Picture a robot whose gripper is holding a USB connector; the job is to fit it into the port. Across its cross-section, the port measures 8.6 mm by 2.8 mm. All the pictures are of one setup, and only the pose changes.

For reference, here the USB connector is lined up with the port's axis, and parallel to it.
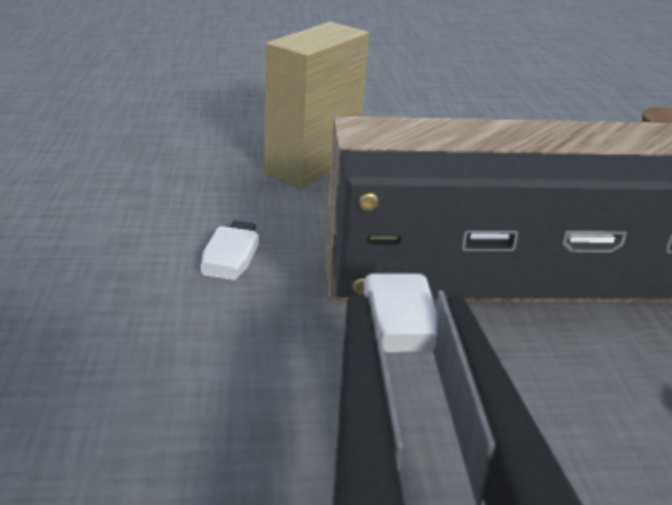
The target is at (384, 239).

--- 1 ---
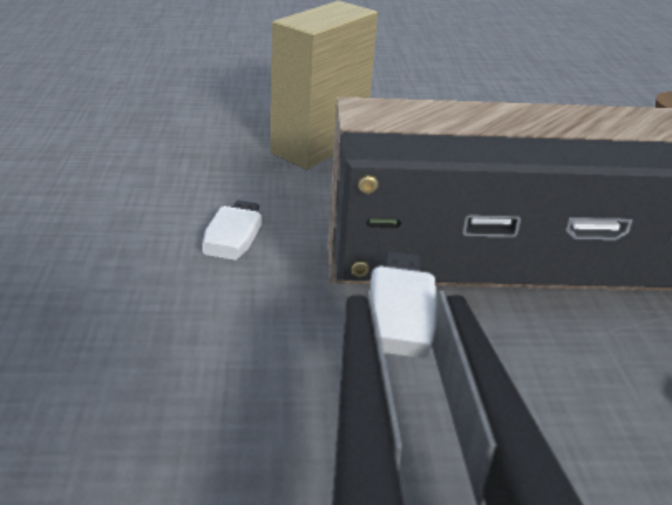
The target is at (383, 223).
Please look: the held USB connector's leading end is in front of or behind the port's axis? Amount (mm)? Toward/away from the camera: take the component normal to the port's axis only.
Behind, 2.3 mm
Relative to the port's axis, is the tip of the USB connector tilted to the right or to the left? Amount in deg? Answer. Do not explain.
Right, 8 deg
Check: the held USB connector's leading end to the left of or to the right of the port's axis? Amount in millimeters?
Right, 2.9 mm
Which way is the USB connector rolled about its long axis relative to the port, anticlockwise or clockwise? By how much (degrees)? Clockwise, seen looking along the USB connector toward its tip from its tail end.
Clockwise, 3 deg

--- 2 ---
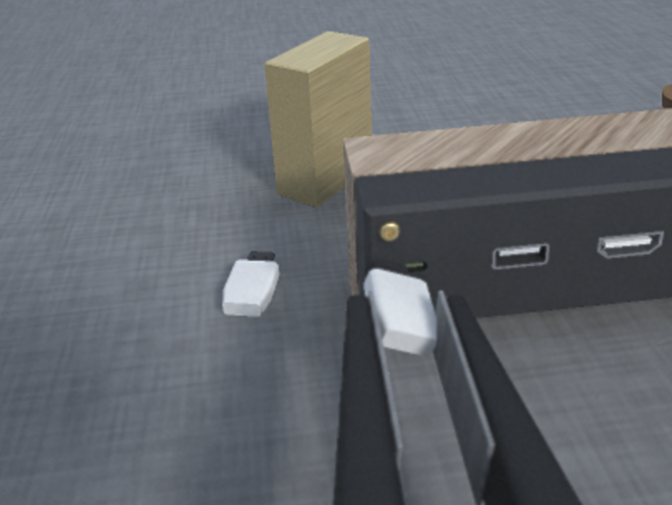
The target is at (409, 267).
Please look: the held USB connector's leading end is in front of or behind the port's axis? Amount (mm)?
In front, 2.6 mm
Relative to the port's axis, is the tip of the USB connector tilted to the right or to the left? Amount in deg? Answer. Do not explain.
Right, 2 deg
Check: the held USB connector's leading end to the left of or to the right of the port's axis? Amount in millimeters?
Left, 4.2 mm
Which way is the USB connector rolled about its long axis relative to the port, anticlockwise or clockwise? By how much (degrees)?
Clockwise, 22 deg

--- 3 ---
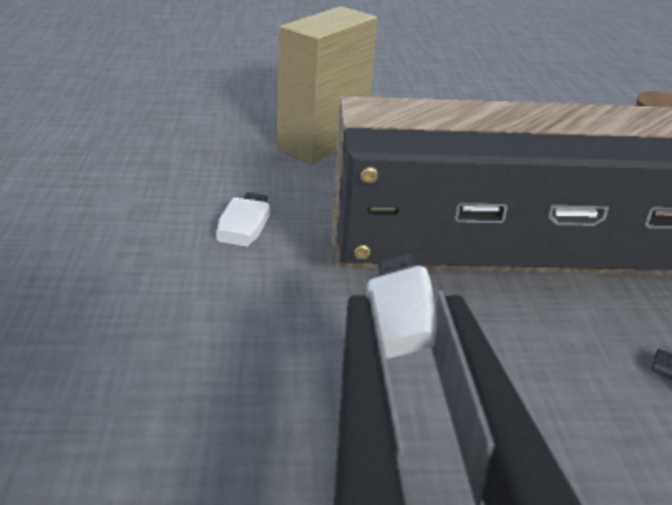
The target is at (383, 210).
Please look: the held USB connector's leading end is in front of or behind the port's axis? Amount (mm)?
In front, 3.8 mm
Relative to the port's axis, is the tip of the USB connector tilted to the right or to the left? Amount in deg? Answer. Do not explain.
Right, 2 deg
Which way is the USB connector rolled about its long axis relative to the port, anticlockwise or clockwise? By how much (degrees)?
Anticlockwise, 24 deg

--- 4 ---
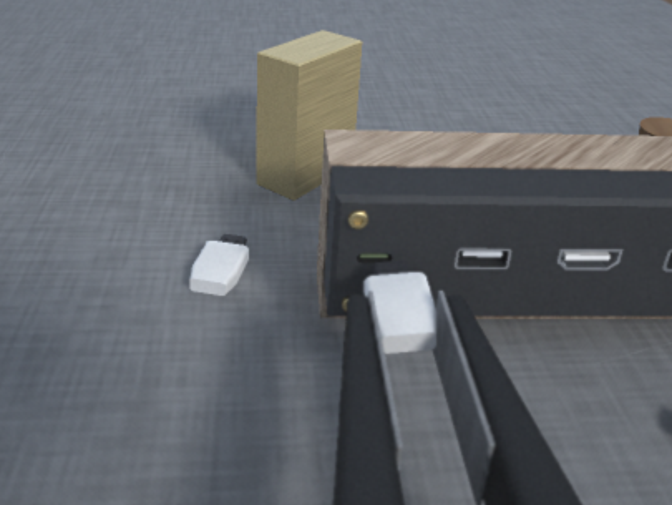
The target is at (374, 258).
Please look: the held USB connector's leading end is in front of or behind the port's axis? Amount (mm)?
In front, 1.2 mm
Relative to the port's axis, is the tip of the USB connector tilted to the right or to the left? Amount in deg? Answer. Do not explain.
0 deg
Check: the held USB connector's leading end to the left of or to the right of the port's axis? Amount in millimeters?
Right, 3.3 mm
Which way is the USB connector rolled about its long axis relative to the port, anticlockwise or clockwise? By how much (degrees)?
Anticlockwise, 6 deg

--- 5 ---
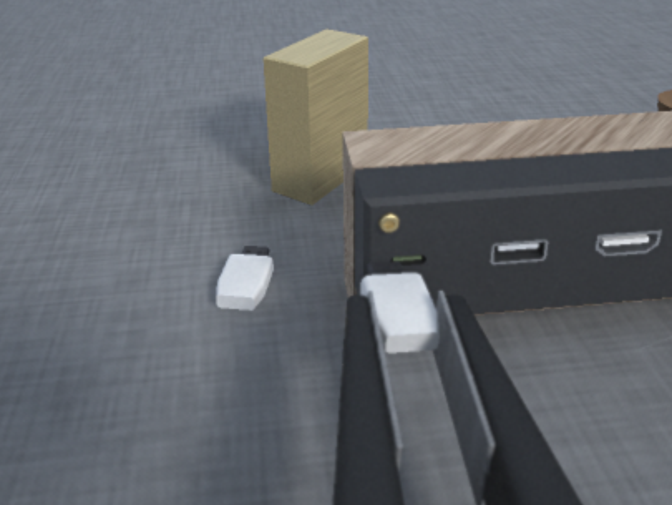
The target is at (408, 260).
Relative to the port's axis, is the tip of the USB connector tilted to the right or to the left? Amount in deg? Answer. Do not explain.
Left, 3 deg
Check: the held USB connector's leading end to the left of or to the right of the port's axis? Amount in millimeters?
Left, 5.8 mm
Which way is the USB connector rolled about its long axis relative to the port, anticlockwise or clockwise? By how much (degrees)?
Clockwise, 4 deg

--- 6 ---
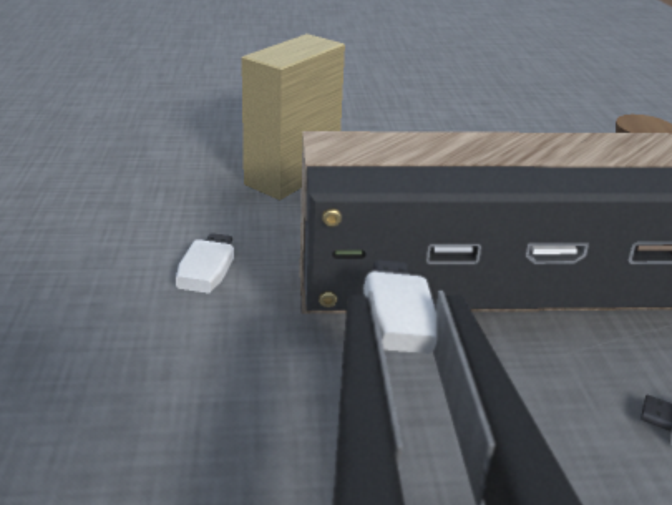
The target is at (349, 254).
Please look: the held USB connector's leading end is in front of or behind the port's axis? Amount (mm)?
In front, 3.4 mm
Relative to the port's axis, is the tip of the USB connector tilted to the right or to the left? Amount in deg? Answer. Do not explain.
0 deg
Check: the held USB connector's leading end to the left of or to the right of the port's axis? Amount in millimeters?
Right, 9.3 mm
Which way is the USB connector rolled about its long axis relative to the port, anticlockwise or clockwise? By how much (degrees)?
Clockwise, 7 deg

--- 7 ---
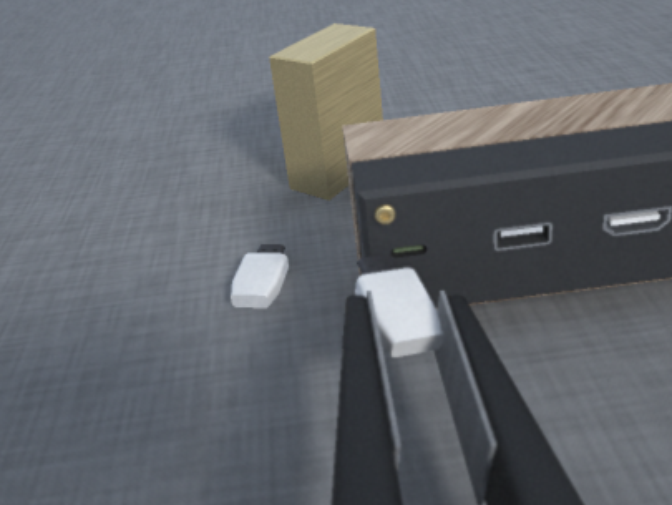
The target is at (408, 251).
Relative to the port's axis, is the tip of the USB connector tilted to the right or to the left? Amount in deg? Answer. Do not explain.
Left, 11 deg
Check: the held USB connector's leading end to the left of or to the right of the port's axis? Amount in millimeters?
Left, 8.3 mm
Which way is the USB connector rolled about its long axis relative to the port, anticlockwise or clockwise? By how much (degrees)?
Clockwise, 9 deg
